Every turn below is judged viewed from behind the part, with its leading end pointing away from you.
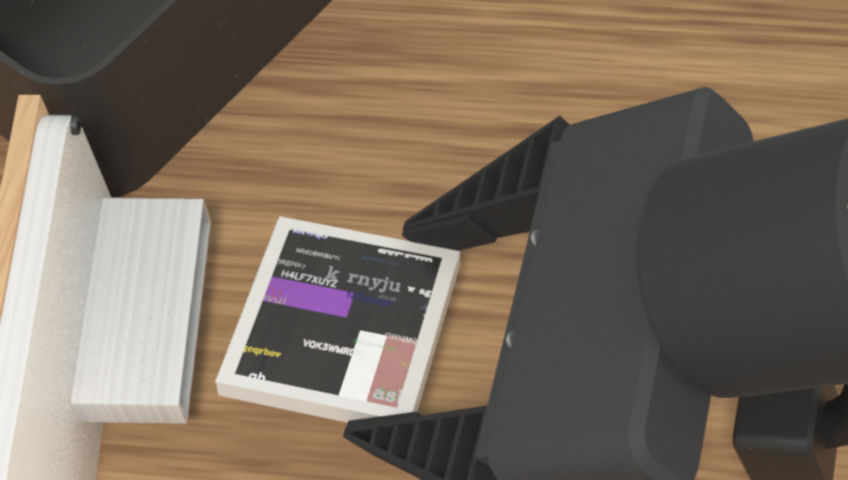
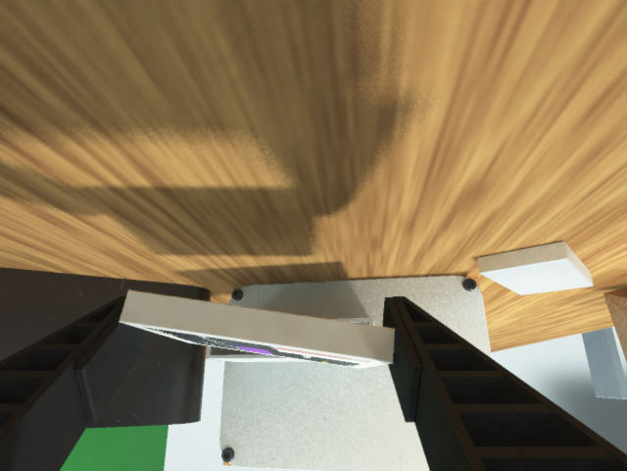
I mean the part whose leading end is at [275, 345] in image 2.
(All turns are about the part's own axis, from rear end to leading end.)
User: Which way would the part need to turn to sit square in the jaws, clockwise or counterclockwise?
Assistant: Counterclockwise
